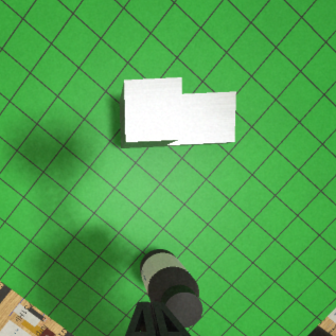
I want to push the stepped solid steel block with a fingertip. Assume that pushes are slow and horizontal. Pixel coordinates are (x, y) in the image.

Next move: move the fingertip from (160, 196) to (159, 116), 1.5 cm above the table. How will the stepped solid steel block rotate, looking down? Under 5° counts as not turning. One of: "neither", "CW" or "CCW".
neither
